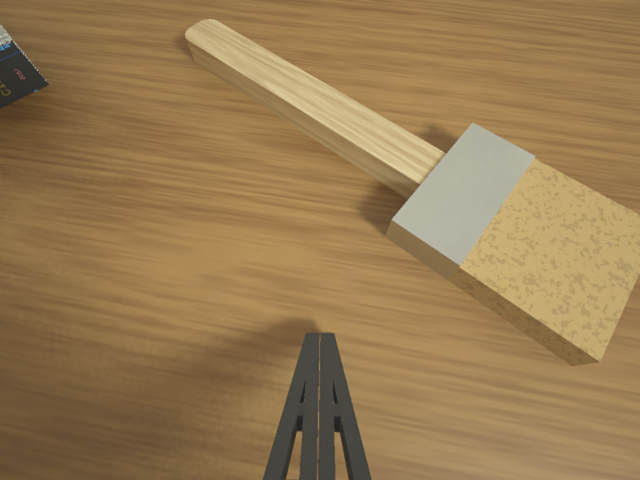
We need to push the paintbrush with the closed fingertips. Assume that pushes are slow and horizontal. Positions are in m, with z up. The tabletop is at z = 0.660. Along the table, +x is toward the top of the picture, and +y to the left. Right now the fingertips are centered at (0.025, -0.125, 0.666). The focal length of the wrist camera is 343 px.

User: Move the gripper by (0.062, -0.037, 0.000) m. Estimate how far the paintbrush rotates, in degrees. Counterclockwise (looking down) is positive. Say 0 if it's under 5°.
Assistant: 0

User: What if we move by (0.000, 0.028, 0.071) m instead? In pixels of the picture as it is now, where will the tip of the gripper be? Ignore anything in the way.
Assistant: (89, 238)

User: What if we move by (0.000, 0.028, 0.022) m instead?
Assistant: (206, 323)

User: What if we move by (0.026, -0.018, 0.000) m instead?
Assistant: (372, 260)
